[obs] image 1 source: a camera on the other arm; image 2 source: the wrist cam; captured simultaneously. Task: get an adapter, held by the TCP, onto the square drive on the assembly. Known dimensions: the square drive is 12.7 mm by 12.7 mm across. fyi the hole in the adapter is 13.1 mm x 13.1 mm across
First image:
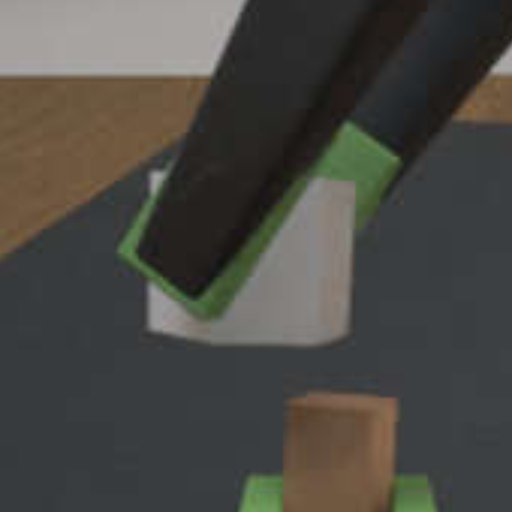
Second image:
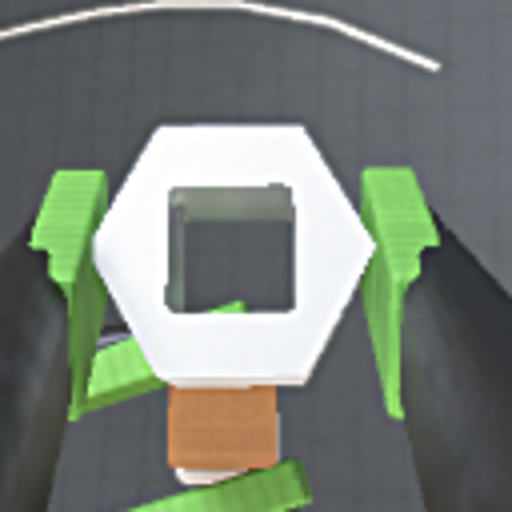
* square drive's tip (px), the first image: x=343, y=400
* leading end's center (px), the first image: x=250, y=333
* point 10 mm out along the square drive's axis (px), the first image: x=346, y=329
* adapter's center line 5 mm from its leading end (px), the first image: x=251, y=298
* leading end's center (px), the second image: x=239, y=275
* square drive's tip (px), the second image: x=222, y=412
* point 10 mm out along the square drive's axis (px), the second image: x=221, y=407
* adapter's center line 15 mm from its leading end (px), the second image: x=233, y=257
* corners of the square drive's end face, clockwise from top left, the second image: x=169, y=357, x=274, y=357, x=276, y=467, x=168, y=468
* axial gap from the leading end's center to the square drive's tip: 0.84 cm
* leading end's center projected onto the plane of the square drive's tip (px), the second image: x=239, y=285
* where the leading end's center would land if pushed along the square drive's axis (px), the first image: x=249, y=390
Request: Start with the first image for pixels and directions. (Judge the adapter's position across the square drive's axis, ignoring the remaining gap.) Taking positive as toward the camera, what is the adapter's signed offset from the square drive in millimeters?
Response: -6.9 mm
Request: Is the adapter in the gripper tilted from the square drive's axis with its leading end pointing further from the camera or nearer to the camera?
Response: further
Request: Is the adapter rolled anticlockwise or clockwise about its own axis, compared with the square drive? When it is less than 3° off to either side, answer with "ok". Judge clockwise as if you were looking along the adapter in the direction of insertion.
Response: ok
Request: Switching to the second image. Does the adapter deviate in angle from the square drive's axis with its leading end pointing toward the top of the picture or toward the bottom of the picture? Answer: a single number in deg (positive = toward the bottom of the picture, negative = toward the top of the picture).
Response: -1
